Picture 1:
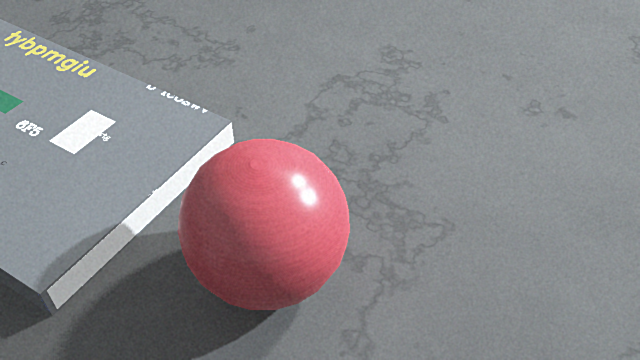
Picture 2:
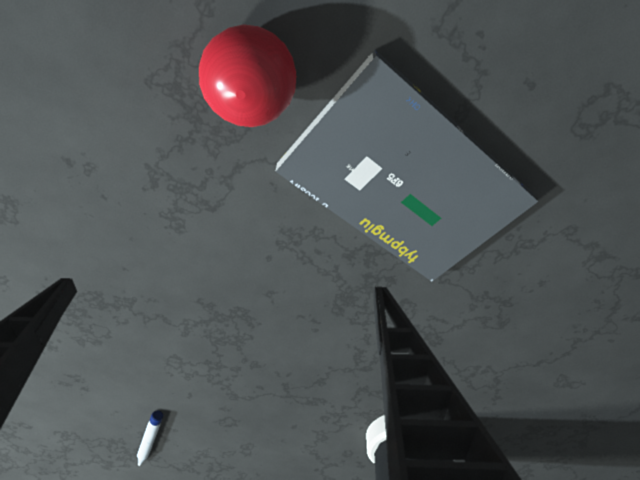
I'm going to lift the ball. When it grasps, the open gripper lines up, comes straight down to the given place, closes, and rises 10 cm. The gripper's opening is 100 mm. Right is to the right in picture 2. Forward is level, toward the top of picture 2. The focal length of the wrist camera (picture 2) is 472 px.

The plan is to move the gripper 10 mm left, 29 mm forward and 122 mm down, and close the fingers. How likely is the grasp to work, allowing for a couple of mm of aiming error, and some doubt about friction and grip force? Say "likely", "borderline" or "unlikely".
likely

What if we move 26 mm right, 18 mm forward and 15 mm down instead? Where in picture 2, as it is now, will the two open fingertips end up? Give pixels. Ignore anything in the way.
[155, 215] and [454, 222]

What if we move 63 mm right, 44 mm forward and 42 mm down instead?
[268, 112] and [559, 119]

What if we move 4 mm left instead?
[61, 284] and [360, 292]

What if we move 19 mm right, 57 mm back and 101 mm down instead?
[216, 239] and [389, 243]

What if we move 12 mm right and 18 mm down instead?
[130, 252] and [405, 259]

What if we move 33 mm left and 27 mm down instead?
[20, 235] and [282, 242]
